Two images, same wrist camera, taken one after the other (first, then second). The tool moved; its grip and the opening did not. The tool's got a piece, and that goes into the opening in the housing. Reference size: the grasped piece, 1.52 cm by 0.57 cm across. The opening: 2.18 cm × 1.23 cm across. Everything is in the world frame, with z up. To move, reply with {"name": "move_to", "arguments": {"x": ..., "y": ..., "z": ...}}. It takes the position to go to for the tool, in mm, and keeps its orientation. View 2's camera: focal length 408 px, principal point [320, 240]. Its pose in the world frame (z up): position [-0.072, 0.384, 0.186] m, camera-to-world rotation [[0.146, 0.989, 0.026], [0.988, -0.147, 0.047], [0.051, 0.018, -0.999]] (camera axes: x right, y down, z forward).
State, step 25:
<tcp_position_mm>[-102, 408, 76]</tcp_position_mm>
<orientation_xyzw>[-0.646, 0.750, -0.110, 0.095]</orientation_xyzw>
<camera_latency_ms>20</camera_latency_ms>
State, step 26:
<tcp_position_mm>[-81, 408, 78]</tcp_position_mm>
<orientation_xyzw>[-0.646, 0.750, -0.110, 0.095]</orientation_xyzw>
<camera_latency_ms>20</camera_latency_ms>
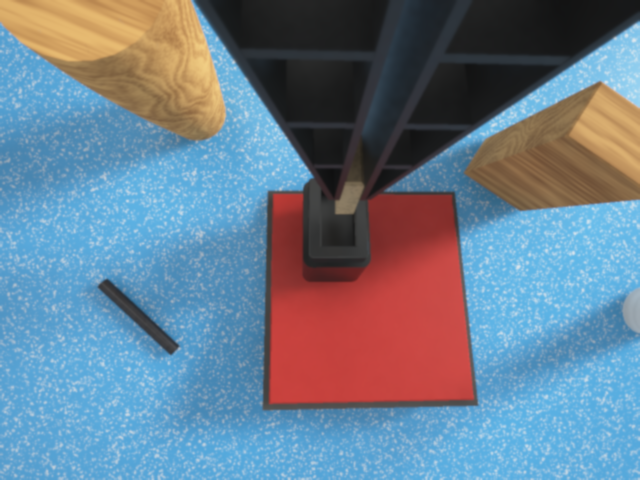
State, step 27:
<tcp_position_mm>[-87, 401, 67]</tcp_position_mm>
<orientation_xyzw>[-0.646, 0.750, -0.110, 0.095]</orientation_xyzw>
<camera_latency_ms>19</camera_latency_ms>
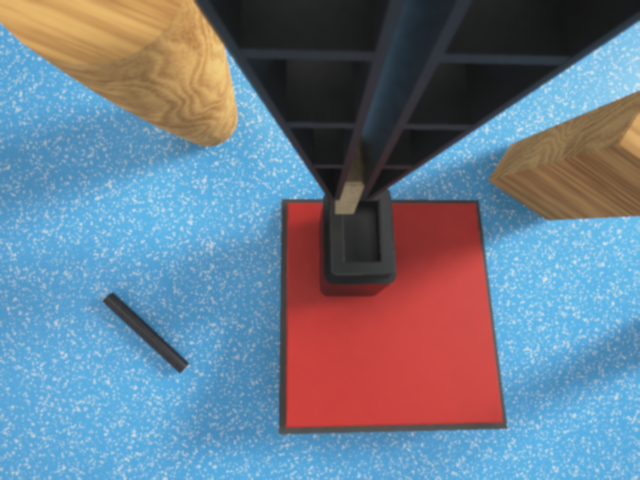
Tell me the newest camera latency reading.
19 ms

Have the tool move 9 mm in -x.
{"name": "move_to", "arguments": {"x": -96, "y": 401, "z": 67}}

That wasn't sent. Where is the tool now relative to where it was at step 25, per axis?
[15, -7, -9]
